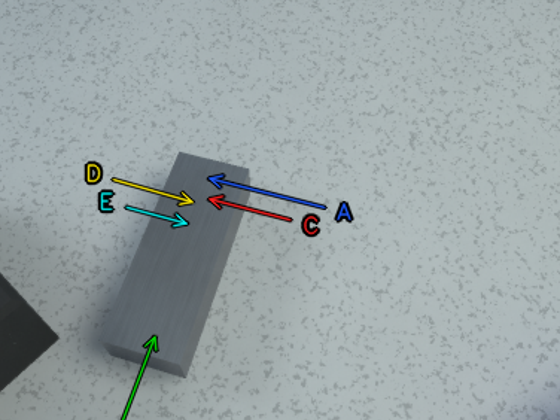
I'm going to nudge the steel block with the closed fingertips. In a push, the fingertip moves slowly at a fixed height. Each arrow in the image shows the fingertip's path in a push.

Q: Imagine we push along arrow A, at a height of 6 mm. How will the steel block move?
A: It slides, and turns counterclockwise by about 25° (seen from above).
